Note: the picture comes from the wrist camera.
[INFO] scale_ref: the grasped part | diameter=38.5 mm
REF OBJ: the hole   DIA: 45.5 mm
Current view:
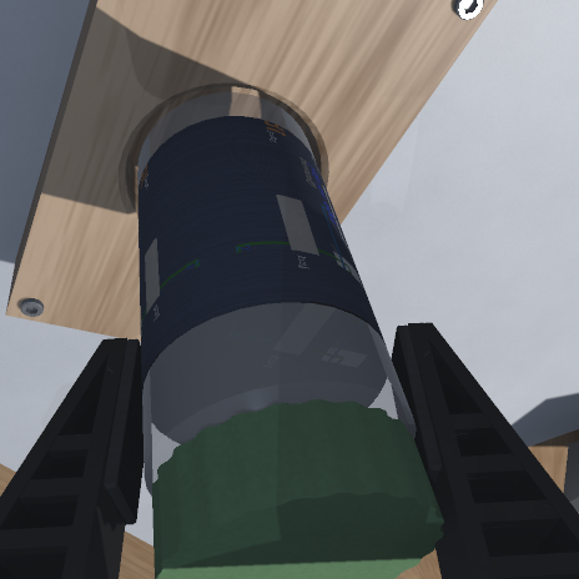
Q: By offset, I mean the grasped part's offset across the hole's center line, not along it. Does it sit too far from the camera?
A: No.
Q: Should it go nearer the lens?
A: No
